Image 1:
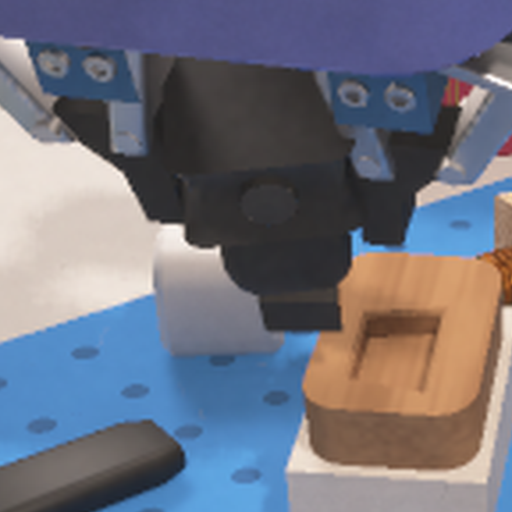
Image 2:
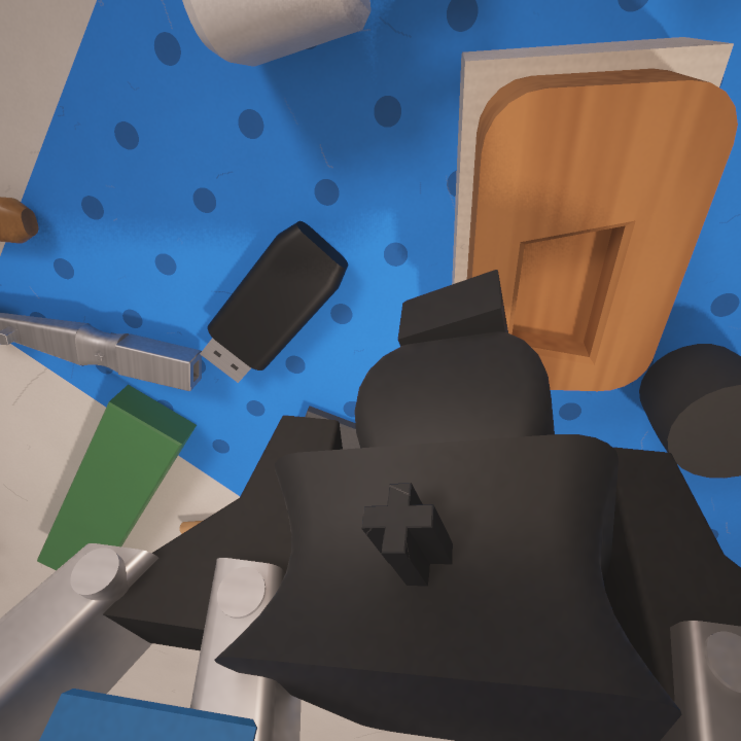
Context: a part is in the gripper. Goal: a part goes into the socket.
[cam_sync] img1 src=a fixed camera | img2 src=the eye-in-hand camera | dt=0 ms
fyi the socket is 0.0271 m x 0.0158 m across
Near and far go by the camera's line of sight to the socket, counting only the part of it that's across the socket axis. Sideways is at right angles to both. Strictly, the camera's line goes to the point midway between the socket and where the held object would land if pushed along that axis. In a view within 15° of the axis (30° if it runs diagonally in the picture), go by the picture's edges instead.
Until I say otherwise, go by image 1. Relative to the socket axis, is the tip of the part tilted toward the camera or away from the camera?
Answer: Away

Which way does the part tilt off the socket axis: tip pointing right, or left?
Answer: Right

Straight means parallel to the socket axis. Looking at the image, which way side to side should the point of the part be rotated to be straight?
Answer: Left

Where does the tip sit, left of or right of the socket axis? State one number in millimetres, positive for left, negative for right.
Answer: 17.9

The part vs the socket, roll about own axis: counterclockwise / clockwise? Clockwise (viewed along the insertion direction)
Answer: Counterclockwise

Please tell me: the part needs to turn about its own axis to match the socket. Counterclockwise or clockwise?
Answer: Clockwise
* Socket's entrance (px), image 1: [395, 346]
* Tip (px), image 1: [301, 292]
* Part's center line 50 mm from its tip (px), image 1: [258, 103]
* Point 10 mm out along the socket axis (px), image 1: [392, 308]
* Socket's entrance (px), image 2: [561, 300]
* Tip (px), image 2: [462, 336]
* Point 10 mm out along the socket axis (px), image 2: [573, 329]
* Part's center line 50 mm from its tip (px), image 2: [459, 685]
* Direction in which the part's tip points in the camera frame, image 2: [0.13, -0.74, 0.66]
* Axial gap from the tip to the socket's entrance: 12.5 mm
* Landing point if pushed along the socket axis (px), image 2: [460, 300]
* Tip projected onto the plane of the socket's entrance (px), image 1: [307, 340]

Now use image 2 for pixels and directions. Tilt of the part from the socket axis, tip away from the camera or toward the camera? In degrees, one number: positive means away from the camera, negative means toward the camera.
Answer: -10

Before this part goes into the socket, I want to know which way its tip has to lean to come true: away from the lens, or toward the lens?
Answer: Away from the lens
